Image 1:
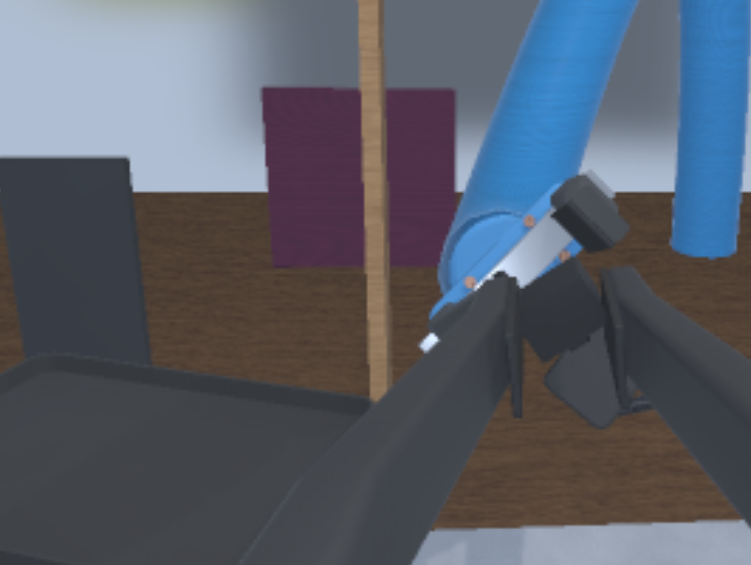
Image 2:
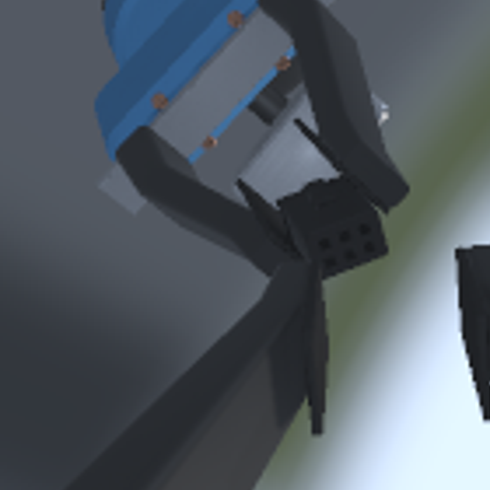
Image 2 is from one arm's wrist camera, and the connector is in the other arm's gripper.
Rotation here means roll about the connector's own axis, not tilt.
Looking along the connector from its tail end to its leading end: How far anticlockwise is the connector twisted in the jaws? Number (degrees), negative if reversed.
29
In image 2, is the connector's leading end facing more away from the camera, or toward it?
toward
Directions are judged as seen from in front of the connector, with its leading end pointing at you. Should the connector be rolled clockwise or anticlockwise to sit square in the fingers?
anticlockwise
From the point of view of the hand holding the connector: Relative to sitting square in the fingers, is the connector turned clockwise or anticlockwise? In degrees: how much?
29° anticlockwise
